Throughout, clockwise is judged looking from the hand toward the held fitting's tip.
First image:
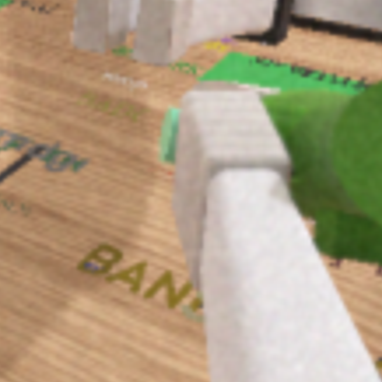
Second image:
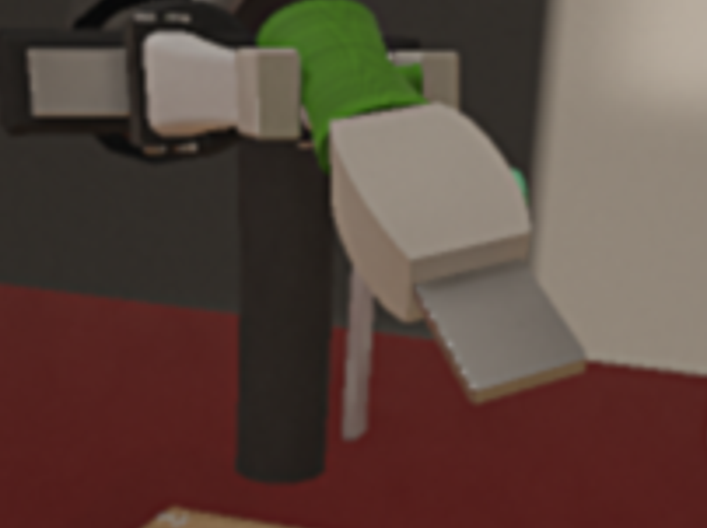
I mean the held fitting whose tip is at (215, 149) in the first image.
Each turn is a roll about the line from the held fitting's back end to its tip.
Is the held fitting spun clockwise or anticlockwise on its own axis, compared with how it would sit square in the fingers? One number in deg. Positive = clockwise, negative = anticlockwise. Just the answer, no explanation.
+9
